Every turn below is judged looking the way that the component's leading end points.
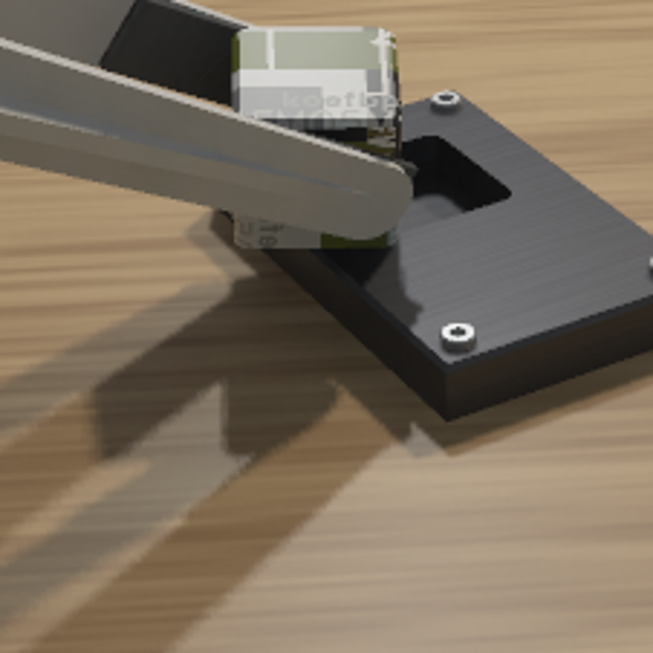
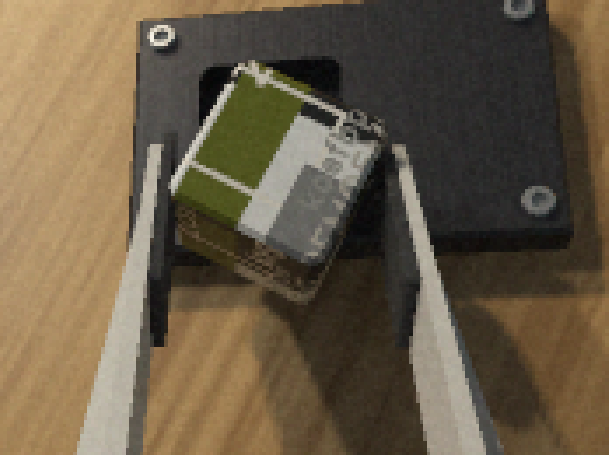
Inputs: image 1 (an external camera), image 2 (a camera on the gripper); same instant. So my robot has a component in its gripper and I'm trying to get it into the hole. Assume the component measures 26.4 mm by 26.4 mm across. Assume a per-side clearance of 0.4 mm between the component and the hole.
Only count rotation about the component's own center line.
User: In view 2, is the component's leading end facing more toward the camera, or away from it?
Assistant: away
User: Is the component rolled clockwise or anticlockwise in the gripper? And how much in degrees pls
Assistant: clockwise, 27.0°
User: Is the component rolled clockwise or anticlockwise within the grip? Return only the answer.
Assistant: clockwise
